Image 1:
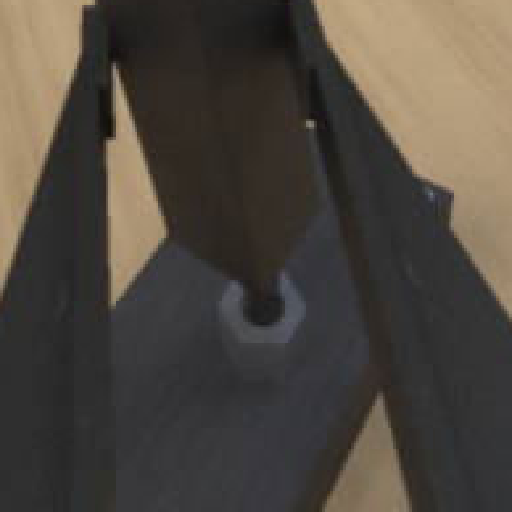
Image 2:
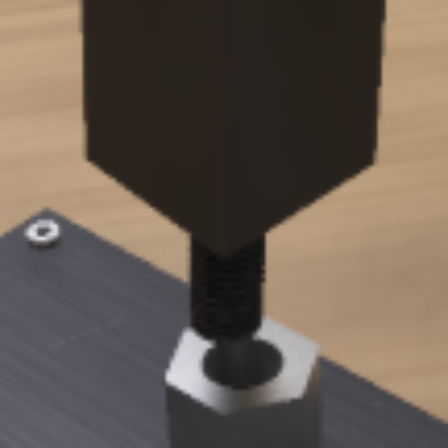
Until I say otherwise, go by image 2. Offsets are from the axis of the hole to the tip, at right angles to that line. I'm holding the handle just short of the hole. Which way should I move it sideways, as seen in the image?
Right.
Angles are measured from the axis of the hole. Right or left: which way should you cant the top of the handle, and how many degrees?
Left, 3 degrees
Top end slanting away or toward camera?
toward
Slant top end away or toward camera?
away
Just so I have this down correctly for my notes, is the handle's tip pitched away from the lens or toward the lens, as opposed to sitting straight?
Away
